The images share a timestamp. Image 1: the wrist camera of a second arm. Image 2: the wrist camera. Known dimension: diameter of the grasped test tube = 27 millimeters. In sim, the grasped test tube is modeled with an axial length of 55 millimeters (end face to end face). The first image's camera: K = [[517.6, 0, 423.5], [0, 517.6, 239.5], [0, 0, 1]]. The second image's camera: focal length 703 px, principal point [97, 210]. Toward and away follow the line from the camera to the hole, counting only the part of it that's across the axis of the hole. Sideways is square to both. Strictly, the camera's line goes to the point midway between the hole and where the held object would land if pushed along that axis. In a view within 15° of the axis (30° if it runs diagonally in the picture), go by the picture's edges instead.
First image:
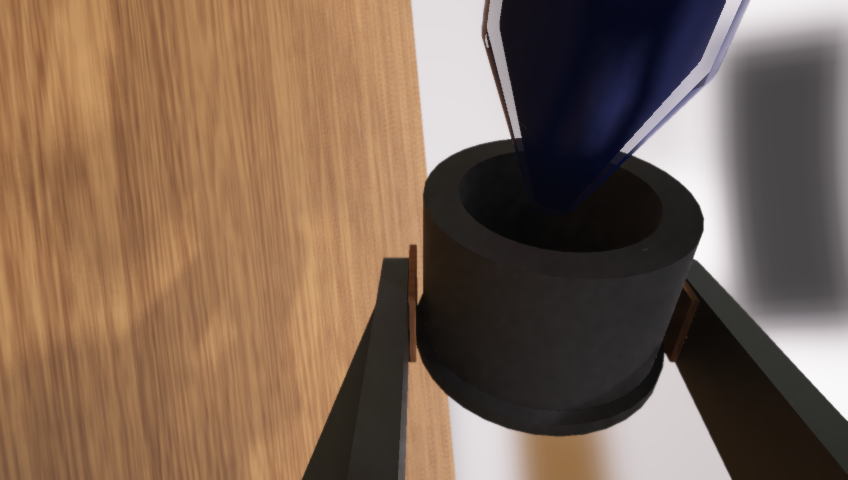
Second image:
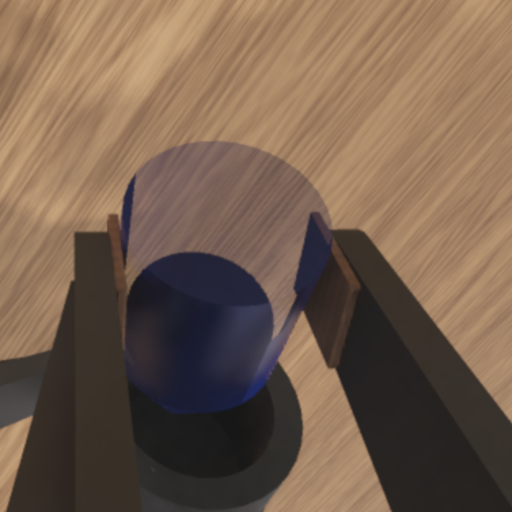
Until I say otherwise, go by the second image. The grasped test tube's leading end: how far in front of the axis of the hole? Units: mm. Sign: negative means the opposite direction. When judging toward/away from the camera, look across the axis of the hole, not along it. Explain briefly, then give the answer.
The second image: tip at [176, 396], hole at [195, 399]
The first image: tip at [551, 201], hole at [557, 193]
Let g be the gap along the axis, d the offset away from the second image's camera, and s the offset to the right in the second image
s ≈ -3.5 mm
In the second image it looks -1.2 mm out along the axis: 0.56 g + 0.83 d + 0.02 s = -1.2
In the first image it looks -1.3 mm out along the axis: 0.87 g + 0.29 d + 0.39 s = -1.3
Solving: g = 0.7 mm, d = -1.8 mm
Final answer: 1.8

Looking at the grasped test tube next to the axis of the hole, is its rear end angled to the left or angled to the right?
left

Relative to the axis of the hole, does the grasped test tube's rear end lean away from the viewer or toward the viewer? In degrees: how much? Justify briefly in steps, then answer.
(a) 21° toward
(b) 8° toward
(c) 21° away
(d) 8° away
If it were straight, the grasped test tube would be seen about 33° from end-on
It's seen about 25° from end-on
Its rear end leans 33 - 25 = 8° toward the viewer, so its tip points away from the viewer
Final answer: b
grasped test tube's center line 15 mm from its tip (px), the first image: [576, 111]
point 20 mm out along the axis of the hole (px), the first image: [580, 63]
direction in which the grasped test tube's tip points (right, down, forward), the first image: [-0.04, 0.72, 0.69]
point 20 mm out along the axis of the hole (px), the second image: [223, 338]
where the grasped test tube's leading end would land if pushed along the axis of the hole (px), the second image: [175, 398]
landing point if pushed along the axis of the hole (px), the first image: [550, 205]

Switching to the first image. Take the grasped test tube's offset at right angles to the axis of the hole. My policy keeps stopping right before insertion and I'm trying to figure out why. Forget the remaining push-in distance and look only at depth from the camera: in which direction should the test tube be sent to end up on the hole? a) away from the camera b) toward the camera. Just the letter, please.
a

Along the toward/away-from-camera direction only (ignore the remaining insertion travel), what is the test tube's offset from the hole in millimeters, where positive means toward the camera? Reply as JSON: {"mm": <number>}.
{"mm": 3.8}
